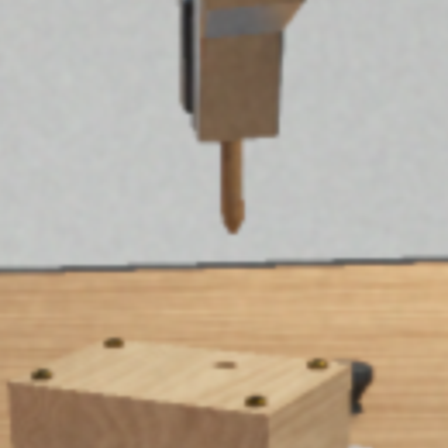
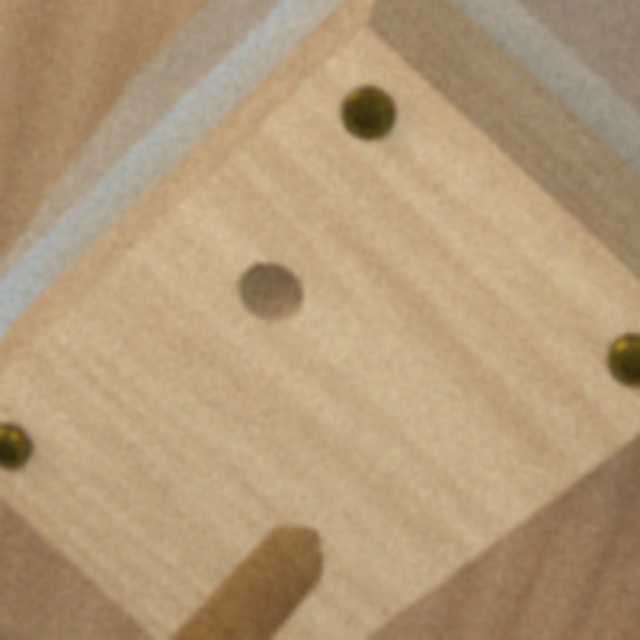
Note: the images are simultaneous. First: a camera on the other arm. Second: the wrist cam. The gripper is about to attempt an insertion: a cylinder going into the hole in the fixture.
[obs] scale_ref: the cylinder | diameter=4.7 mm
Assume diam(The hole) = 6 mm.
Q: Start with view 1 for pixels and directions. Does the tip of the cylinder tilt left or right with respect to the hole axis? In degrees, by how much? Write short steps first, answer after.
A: Tip at (233, 234)
10 mm back along its center line: (232, 185)
If it were straight, that would be at (233, 185)
The difference has a component of 1.0 px left
At about 4.87 px/mm, that's 1.0 / 4.87 = 0.2 mm
Its tail end leans asin(0.2 / 10) = 1° that way, so its tip points right
So: 1 degree right
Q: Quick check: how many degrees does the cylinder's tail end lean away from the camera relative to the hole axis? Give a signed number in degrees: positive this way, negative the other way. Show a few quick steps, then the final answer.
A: If it were straight, the cylinder would be seen about 80° from end-on
It's seen about 98° from end-on
Its tail end leans 98 - 80 = 18° away from the camera, so its tip points toward the camera
So: 18
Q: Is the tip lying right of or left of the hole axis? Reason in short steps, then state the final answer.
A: Tip at (233, 234), hole at (224, 365)
Gap along the axis ≈ 30.3 mm
Pushed straight in, it lands at (233, 376)
Its miss has a component of 8.6 px right
Scale that way ≈ 4.6 px/mm
Offset = 8.6 / 4.6 = 1.9 mm
So: right
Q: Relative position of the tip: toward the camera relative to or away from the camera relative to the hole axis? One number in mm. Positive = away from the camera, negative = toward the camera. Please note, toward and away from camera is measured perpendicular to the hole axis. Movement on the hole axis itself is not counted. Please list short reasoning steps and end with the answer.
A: View 1: tip at (233, 234), hole at (224, 365)
View 2: tip at (312, 536), hole at (270, 291)
Let g be the gap along the axis, d the offset away from view 1's camera, and s the offset to the right in view 1
s ≈ 1.9 mm
In view 1 it looks 27.0 mm out along the axis: 0.97 g + 0.26 d = 27.0
In view 2 it looks 9.0 mm across the axis (right is positive): -1.0 d - 0.07 s = 9.0
Solving: g = 30.3 mm, d = -9.1 mm
So: -9.1
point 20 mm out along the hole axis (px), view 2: (218, 424)
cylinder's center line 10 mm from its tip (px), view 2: (241, 616)
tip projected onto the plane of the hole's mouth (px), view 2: (374, 310)
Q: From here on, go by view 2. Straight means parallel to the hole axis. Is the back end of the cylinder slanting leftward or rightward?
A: It slants leftward.
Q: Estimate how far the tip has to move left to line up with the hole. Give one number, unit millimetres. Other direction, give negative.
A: 9.1
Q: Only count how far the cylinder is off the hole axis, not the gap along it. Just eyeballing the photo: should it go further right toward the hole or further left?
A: It should go further left.
